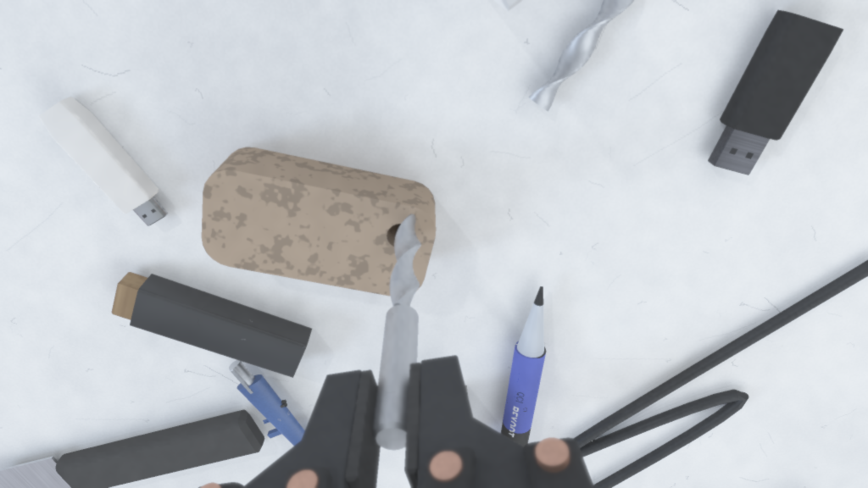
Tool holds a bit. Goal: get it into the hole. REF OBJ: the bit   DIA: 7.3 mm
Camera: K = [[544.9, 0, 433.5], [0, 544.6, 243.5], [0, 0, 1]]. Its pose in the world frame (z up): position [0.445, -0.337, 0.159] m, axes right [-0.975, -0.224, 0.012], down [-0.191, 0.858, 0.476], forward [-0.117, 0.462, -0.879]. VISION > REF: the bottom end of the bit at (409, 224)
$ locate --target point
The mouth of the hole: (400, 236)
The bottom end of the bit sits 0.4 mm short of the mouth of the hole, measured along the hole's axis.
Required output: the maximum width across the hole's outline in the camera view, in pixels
28 px
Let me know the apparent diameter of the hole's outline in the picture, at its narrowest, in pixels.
24 px
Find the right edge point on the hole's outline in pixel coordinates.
(414, 237)
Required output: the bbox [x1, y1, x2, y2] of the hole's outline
[386, 223, 414, 248]
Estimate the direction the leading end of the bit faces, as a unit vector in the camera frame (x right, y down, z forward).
[0.00, -0.53, 0.85]
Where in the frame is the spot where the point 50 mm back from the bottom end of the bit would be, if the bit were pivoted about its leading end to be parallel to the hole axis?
(402, 332)
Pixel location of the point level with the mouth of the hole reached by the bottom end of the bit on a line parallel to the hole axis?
(409, 223)
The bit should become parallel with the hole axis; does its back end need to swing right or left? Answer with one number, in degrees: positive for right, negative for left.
0.3
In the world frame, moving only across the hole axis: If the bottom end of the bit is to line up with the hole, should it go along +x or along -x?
+x
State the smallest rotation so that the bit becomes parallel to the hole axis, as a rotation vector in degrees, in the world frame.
[4, 0, 0]
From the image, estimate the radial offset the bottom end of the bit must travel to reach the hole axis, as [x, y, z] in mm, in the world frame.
[1.7, 4.5, 0.0]
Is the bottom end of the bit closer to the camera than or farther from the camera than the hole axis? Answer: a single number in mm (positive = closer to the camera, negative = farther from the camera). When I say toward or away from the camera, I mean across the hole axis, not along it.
4.2
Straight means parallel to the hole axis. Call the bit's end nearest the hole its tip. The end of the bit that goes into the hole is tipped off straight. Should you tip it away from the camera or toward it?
away
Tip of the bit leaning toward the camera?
Yes
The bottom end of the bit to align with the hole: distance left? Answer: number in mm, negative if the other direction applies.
2.3
